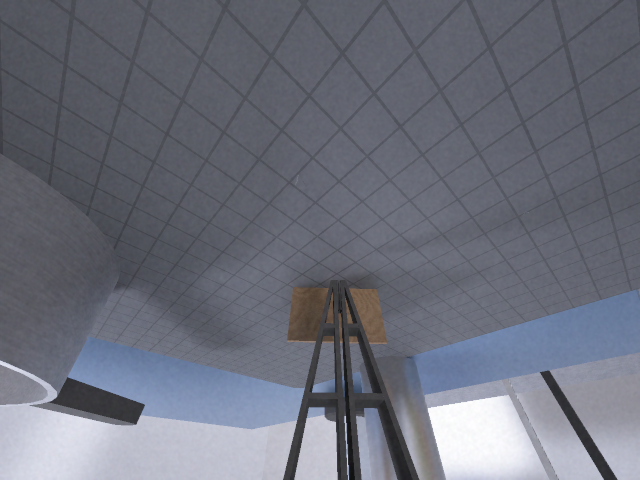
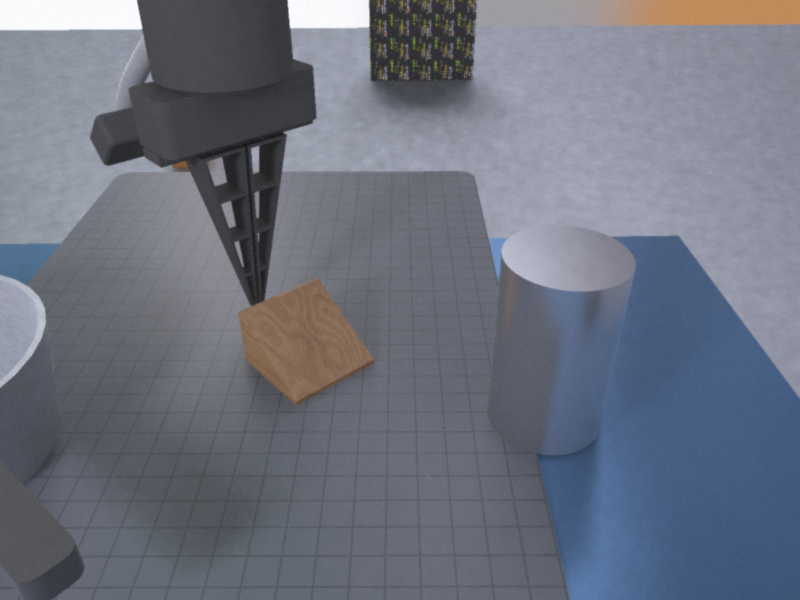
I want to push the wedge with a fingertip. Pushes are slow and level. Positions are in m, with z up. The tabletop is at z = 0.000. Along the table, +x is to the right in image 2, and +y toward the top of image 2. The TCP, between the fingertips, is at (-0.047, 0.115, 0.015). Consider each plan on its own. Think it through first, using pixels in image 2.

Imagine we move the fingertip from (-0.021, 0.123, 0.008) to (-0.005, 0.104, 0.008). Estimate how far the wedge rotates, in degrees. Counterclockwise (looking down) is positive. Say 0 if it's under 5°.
Center of mass: (300, 339)
Path: (299, 305) to (321, 321)
Looking along the push, its line passes 0.024 m left of the center of mass.
Pushing on the left turns it clockwise.
Answer: -15

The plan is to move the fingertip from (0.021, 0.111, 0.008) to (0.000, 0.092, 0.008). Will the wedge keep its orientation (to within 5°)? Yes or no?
Center of mass: (300, 339)
Path: (360, 316) to (325, 333)
The line of the push goes through the center of mass.
That leaves almost no lever to turn it.
Answer: Yes

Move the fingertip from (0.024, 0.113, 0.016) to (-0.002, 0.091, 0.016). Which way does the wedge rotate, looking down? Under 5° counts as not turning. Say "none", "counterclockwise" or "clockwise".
Center of mass: (300, 339)
Path: (364, 304) to (322, 324)
The line of the push goes through the center of mass.
That leaves almost no lever to turn it.
Answer: none
